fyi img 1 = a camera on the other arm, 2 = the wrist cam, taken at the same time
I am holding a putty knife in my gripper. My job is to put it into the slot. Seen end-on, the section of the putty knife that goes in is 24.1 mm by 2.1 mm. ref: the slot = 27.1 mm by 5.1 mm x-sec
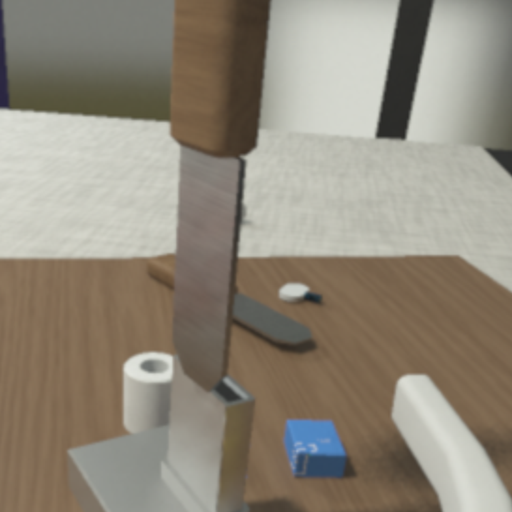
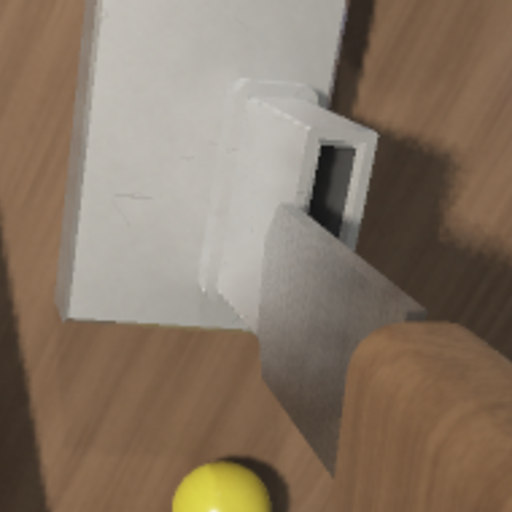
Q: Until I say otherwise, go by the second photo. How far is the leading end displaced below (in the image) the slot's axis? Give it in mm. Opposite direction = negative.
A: +4.2
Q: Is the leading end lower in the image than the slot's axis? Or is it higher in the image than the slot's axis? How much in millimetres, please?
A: 4.2 mm lower
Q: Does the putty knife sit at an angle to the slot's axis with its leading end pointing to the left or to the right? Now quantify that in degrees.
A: 1 deg right
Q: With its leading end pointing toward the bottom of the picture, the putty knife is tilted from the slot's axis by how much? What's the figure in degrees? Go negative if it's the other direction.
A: 0
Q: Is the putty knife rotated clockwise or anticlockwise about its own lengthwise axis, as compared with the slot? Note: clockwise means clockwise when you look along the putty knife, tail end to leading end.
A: Anticlockwise
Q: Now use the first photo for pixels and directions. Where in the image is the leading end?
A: [197, 382]
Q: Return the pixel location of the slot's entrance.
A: [212, 376]
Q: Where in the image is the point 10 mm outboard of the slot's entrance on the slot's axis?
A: [214, 345]
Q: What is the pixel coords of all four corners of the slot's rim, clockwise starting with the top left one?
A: [182, 357], [197, 354], [244, 396], [228, 400]
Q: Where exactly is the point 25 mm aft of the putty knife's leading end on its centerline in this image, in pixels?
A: [202, 300]
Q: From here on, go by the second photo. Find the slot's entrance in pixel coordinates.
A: [321, 246]
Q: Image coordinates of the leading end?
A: [264, 280]
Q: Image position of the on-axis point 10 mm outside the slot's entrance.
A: [340, 262]
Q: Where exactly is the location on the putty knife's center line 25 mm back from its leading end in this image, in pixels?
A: [307, 326]
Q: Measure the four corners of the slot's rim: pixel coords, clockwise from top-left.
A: [322, 146], [358, 148], [320, 341], [286, 339]
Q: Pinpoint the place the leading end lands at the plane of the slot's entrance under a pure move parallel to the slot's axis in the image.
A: [261, 276]
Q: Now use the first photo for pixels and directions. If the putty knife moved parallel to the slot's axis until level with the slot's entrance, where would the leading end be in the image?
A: [196, 389]
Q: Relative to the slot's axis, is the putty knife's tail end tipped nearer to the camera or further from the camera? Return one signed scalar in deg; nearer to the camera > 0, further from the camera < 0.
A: +1
